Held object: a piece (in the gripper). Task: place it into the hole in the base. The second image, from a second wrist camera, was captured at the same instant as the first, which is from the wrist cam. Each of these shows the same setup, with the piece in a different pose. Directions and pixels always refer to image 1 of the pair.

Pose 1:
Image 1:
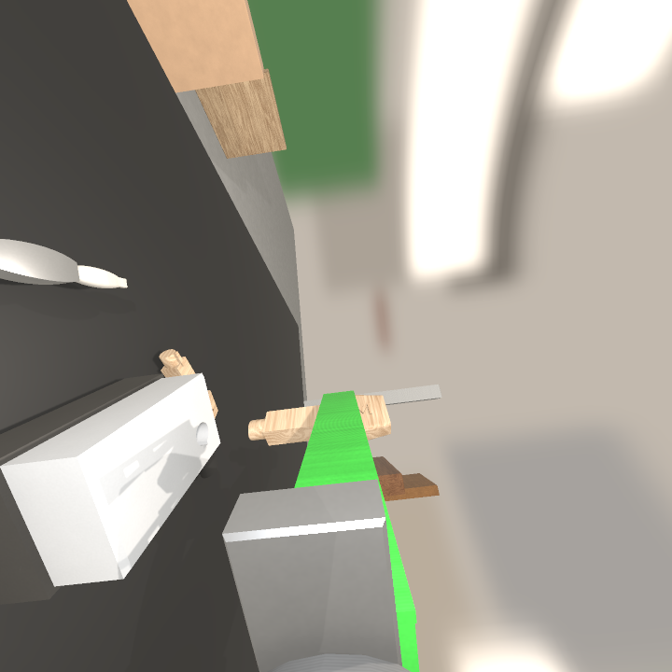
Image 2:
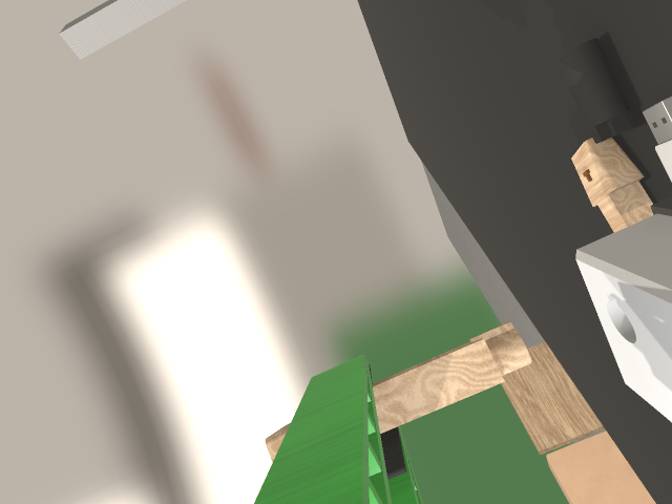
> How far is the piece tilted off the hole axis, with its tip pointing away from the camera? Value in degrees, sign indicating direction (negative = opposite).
0

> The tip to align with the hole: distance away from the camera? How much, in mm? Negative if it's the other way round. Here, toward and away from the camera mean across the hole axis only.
-4.5

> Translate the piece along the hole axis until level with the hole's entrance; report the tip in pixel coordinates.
[206, 435]

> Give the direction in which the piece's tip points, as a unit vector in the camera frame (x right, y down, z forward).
[-0.99, 0.13, 0.03]

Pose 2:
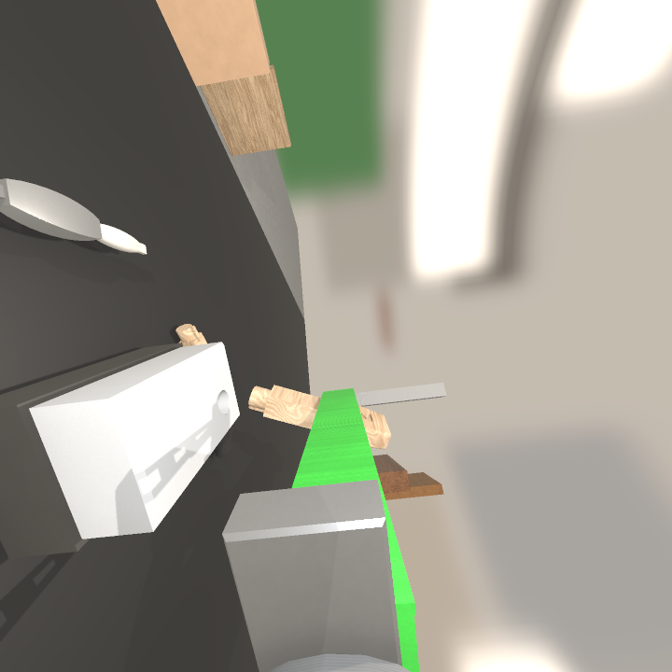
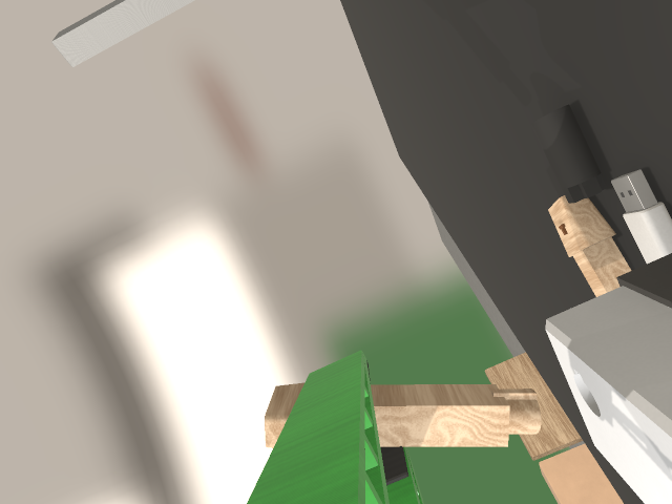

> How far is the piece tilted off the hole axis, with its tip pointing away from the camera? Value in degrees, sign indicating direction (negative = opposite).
-11

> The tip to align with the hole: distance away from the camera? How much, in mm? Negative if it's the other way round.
-1.7

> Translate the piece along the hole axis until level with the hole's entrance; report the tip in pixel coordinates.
[225, 398]

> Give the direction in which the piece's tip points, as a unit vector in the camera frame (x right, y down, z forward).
[-0.96, -0.28, -0.07]

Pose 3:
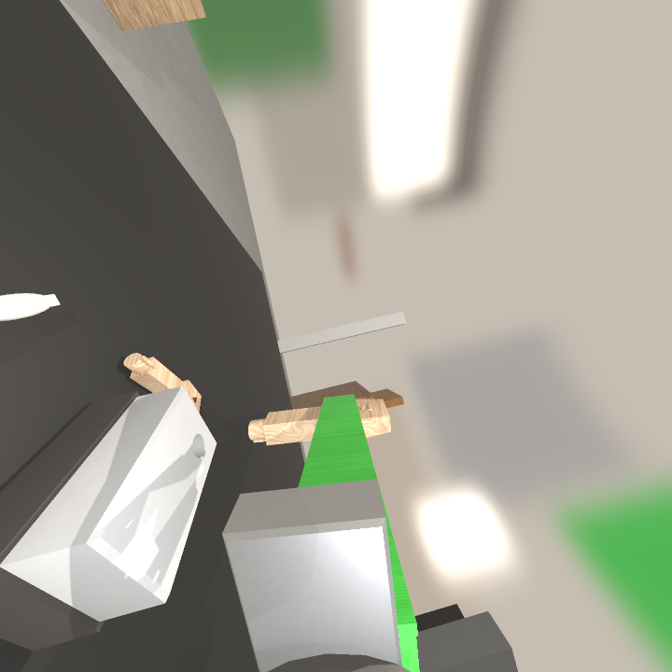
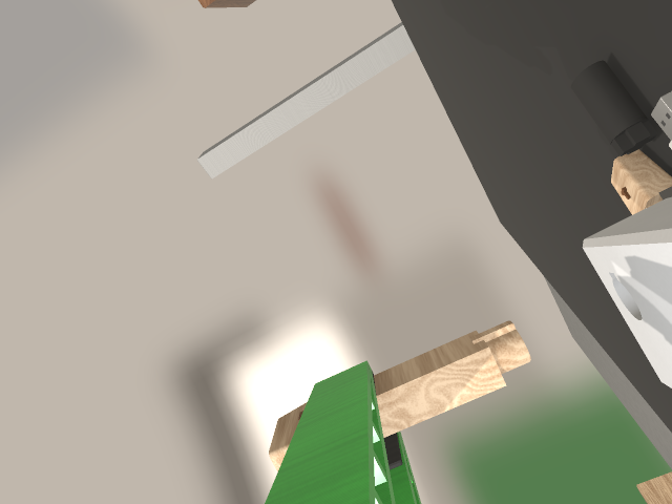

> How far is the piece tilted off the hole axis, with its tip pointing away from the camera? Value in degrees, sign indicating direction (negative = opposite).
+3

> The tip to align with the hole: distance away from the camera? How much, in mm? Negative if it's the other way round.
-2.0

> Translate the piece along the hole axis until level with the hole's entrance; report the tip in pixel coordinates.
[200, 443]

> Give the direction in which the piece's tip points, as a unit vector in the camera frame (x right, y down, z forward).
[-0.99, 0.13, 0.04]

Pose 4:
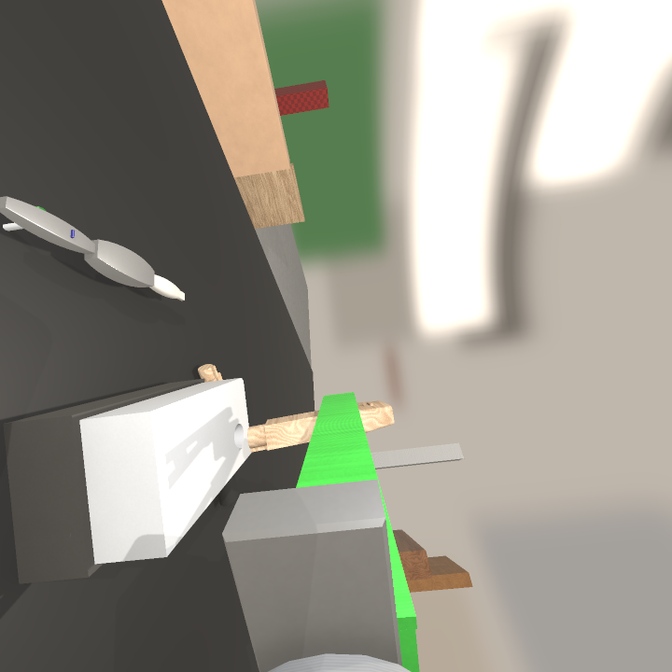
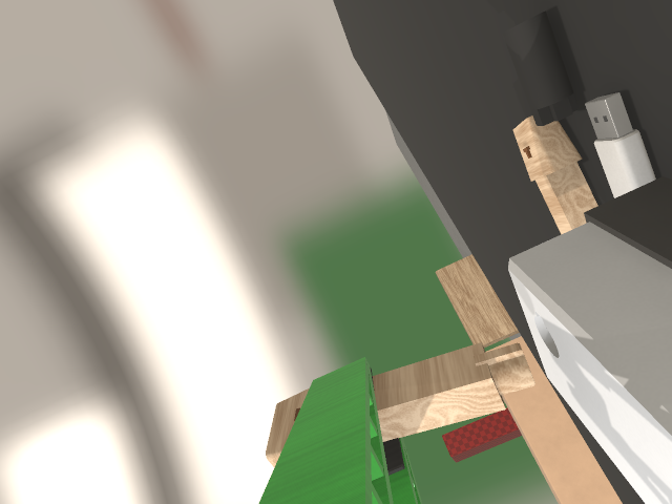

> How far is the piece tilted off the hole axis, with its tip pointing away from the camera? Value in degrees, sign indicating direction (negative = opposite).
-10

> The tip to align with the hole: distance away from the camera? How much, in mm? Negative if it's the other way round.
+6.5

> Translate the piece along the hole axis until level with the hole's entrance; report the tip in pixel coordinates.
[233, 439]

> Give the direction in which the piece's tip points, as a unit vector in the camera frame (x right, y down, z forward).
[-0.98, 0.14, -0.15]

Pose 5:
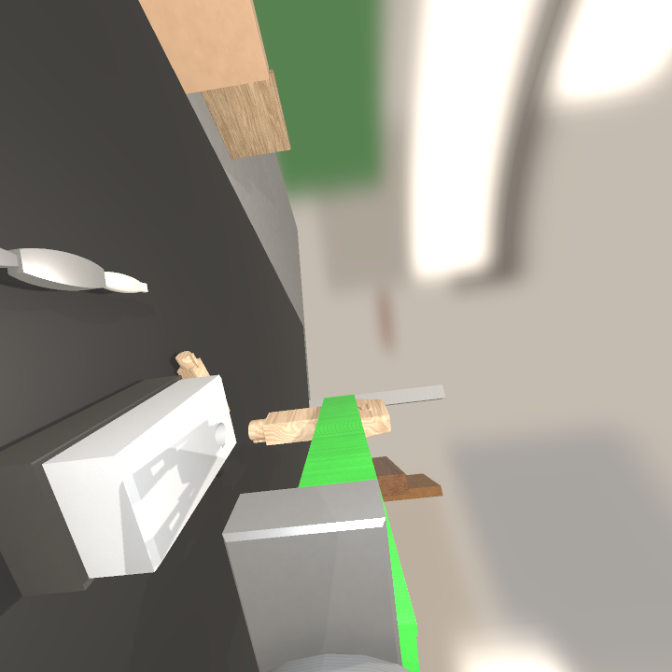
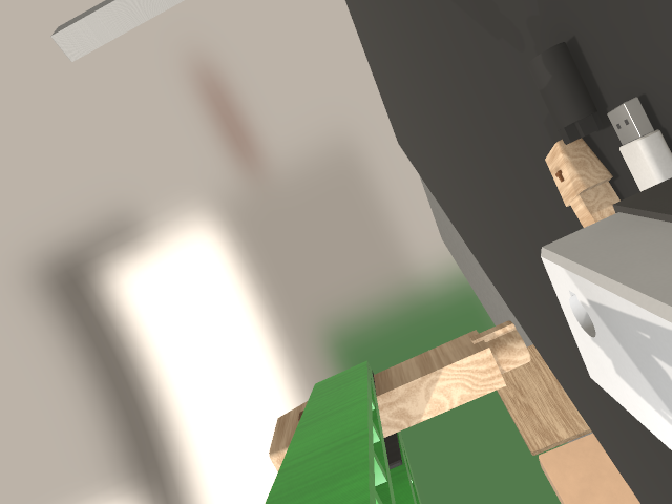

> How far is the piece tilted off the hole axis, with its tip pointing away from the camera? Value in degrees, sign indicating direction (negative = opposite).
0

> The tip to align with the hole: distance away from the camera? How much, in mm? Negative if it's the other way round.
0.0

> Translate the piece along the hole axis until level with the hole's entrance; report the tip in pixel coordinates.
[220, 433]

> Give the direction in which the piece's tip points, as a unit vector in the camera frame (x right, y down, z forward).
[-0.99, 0.13, 0.04]

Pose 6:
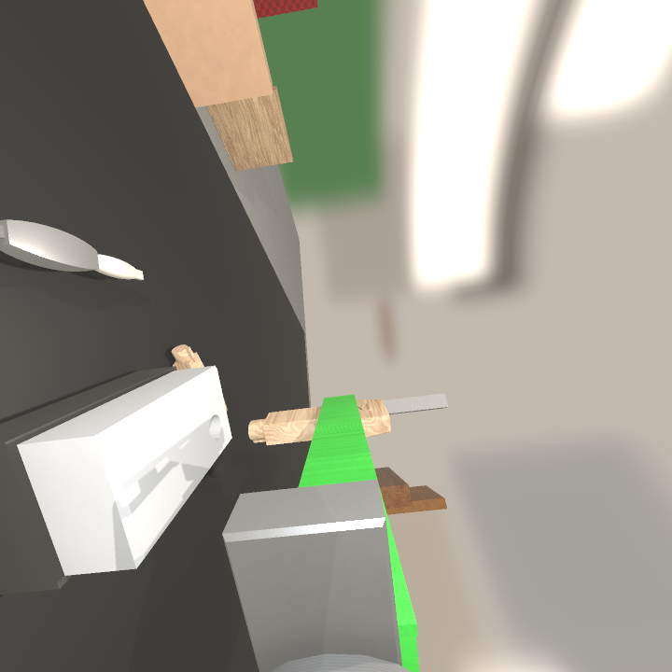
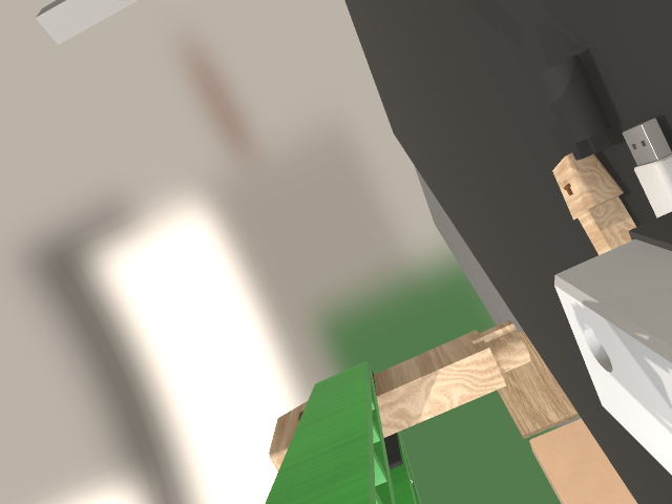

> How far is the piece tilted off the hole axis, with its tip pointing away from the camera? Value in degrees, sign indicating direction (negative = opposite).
0

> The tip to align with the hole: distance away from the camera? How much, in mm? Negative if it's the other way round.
-8.8

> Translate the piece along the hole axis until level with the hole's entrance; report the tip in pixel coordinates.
[223, 433]

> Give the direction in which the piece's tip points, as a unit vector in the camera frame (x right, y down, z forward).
[-0.99, 0.13, 0.04]
